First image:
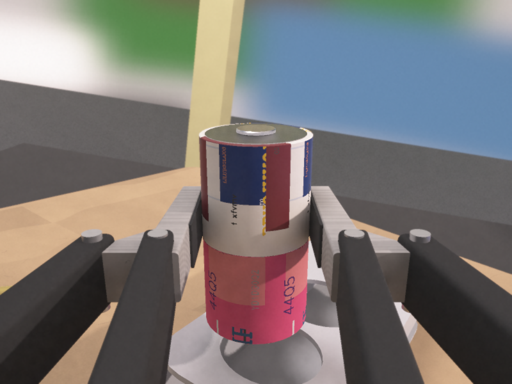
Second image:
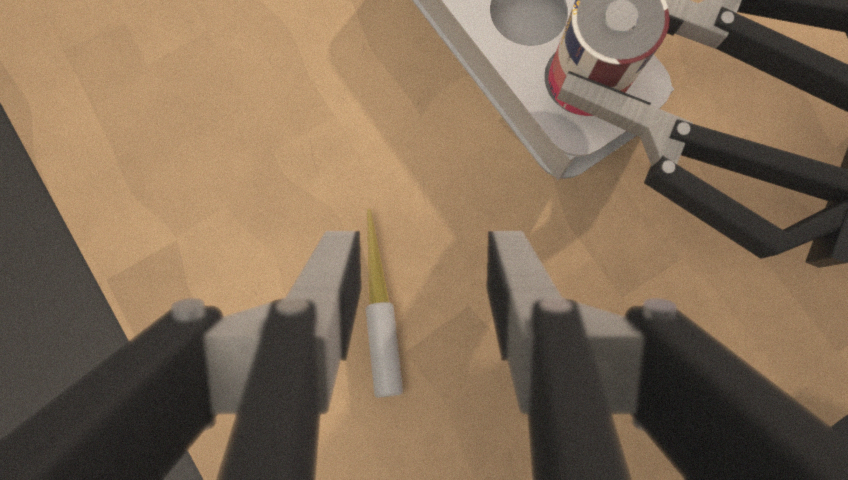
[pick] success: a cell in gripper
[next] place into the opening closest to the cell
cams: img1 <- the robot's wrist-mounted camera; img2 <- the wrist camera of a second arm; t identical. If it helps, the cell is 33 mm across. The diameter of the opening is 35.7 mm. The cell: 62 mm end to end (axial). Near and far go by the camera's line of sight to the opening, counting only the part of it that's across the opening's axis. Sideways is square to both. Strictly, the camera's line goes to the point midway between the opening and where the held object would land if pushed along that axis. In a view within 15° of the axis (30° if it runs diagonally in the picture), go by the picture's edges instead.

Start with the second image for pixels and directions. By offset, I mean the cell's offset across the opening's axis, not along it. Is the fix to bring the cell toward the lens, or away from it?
Away from the lens, 7.1 mm.

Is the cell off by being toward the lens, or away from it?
Toward the lens, 7.1 mm.

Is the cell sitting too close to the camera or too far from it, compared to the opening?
Too close

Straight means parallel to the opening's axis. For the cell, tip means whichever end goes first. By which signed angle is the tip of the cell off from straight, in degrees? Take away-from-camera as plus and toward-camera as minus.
+8°

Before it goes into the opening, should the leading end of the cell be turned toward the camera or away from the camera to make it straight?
toward

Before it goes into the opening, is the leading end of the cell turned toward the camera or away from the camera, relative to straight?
away
